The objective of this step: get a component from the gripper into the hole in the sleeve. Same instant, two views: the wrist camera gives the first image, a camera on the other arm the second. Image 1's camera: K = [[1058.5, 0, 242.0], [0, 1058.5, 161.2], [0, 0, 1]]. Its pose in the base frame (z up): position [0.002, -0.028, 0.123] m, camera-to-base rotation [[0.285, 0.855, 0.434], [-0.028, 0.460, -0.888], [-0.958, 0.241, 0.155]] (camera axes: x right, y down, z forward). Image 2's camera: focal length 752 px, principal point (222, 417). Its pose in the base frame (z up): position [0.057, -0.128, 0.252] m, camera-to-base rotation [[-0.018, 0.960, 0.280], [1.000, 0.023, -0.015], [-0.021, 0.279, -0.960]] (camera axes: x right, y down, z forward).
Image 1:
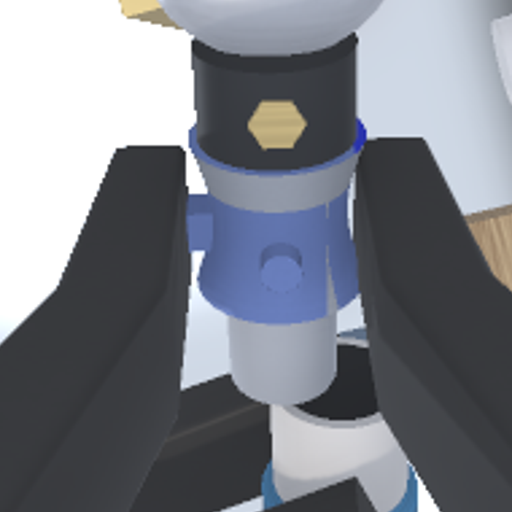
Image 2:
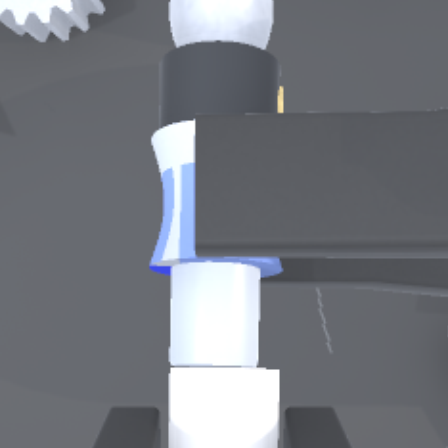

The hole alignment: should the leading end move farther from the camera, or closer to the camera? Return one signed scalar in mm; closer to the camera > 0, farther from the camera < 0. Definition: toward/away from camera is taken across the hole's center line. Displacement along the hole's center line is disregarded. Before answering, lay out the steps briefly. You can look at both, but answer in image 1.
Image 1: leading end at (283, 371), hole at (340, 380)
Image 2: leading end at (213, 366), hole at (224, 369)
Let g be the gap along the axis, d the offset away from image 1's camera, and s the offset to the right in image 1
s ≈ -6.8 mm
In image 1 it looks 0.9 mm out along the axis: 0.78 g + 0.63 d + 0.02 s = 0.9
In image 2 it looks -1.6 mm across the axis (right is positive): -1.0 d + 0.03 s = -1.6
Solving: g = 0.2 mm, d = 1.4 mm
So: +1.4

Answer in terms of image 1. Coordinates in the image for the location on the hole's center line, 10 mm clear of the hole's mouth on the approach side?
(340, 311)

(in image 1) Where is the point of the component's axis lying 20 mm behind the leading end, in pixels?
(279, 230)

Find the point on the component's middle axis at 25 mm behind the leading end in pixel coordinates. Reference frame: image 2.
(217, 193)

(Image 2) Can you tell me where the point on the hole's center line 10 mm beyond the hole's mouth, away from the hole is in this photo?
(226, 304)

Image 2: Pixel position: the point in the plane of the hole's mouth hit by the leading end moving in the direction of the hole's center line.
(213, 367)

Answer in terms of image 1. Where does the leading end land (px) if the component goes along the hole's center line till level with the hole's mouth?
(283, 372)
